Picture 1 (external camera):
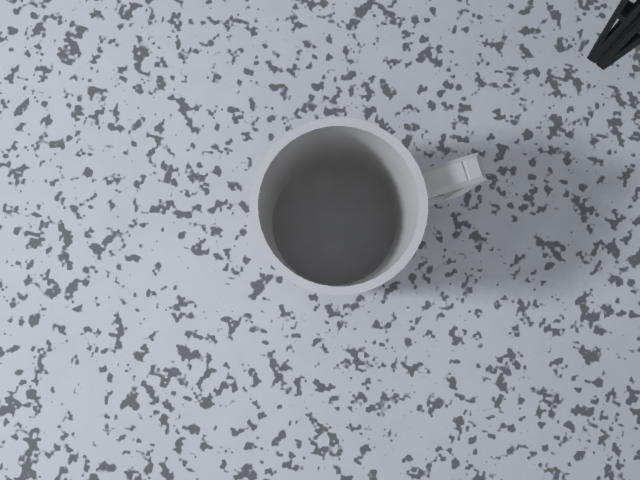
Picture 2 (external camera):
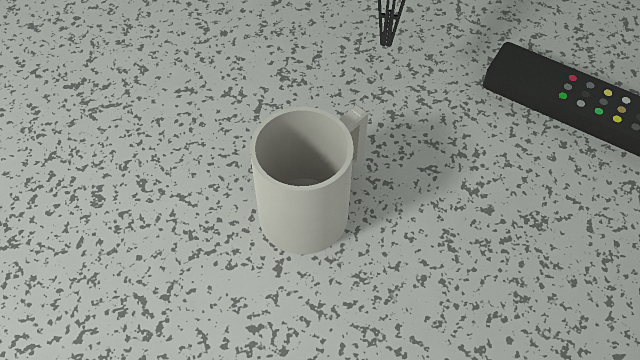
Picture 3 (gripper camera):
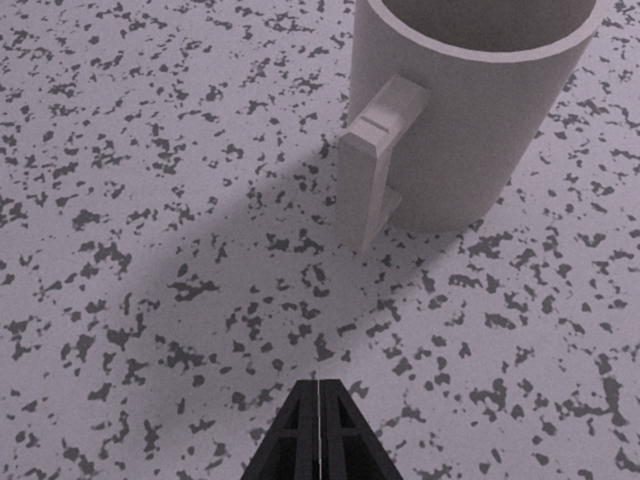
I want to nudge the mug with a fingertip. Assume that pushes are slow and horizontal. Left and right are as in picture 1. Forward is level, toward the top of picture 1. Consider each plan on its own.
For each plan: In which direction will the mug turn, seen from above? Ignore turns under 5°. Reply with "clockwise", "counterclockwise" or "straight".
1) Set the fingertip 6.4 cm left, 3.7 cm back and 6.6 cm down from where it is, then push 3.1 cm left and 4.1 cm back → clockwise
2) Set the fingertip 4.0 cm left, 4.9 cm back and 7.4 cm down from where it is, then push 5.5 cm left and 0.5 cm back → counterclockwise
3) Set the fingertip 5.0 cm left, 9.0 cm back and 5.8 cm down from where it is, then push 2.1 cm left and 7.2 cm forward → counterclockwise
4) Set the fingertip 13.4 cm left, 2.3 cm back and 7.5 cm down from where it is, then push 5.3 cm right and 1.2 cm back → clockwise
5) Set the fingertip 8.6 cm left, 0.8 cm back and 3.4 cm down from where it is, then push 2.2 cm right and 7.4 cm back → clockwise
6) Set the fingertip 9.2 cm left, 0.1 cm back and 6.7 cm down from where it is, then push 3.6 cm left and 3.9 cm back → counterclockwise
